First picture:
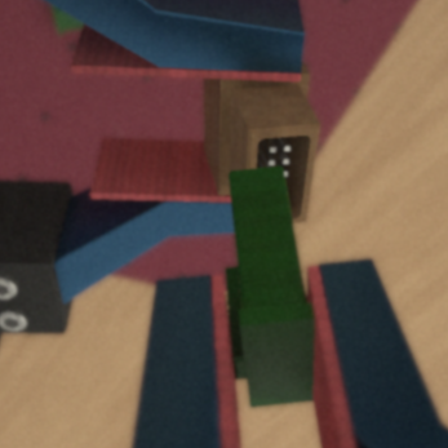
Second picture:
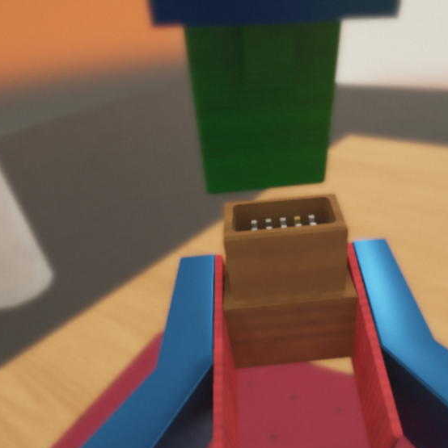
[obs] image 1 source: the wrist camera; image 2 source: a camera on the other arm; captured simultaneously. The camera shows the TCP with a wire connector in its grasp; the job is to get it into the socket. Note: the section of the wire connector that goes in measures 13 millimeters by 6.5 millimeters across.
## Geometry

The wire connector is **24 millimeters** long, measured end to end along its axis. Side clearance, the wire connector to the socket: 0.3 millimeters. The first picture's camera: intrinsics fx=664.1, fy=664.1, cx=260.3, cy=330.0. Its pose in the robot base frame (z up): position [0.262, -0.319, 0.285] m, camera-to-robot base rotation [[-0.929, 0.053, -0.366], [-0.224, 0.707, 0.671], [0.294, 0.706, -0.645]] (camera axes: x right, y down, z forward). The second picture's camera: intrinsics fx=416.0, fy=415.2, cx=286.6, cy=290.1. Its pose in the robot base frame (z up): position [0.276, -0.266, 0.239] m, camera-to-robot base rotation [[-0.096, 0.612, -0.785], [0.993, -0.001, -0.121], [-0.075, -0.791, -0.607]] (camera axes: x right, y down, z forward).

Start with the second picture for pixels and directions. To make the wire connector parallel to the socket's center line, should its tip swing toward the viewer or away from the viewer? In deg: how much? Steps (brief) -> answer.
Tip at [262, 174]
10 mm back along its center line: [260, 81]
If it were straight, that would be at [253, 76]
The difference has a component of 3.9 px toward the viewer
At about 2.79 px/mm, that's 3.9 / 2.79 = 1.4 mm
Its tail end leans asin(1.4 / 10) = 8° that way, so its tip points away from the viewer
So: 8 deg toward

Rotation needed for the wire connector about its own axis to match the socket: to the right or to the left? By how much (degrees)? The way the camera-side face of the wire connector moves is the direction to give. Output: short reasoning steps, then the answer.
Across its tip, its midline runs from [204, 179] to [319, 168]
Matched to the socket, that would run from [204, 175] to [320, 172]
So it's rolled about 7° to the right
So: 7 deg left

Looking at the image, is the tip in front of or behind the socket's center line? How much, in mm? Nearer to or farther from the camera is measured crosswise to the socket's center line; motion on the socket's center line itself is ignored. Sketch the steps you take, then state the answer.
The second picture: tip at [262, 174], socket at [282, 213]
The first picture: tip at [258, 209], socket at [280, 181]
Let g be the gap along the axis, d the offset away from the second picture's camera, and s the offset to the right in the second picture
s ≈ -2.0 mm
In the second picture it looks 4.5 mm out along the axis: 0.86 g + 0.5 d + 0.01 s = 4.5
In the first picture it looks -3.9 mm across the axis (right is positive): 0.9 d - 0.43 s = -3.9
Solving: g = 8.3 mm, d = -5.3 mm
So: 5.3 mm in front

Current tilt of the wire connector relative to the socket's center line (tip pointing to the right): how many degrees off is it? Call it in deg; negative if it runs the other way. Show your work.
Tip at [262, 174]
10 mm back along its center line: [260, 81]
If it were straight, that would be at [253, 76]
The difference has a component of 6.9 px to the right
At about 10.54 px/mm, that's 6.9 / 10.54 = 0.7 mm
Its tail end leans asin(0.7 / 10) = 4° that way, so its tip points to the left
So: -4

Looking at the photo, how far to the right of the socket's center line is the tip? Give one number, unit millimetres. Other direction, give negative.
-2.0

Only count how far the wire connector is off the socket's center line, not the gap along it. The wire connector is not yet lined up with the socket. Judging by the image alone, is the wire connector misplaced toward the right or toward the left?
Toward the left
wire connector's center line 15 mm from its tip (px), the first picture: [270, 300]
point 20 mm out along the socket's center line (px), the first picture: [324, 281]
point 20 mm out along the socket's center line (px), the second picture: [271, 43]
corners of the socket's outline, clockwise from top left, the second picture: [232, 204], [328, 196], [337, 222], [231, 232]
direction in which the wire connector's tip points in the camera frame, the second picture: [-0.02, 0.66, 0.75]
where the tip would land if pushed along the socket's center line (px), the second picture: [268, 236]
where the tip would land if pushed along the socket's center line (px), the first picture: [243, 170]

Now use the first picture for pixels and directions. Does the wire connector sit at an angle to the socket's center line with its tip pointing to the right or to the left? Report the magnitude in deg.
9 deg right
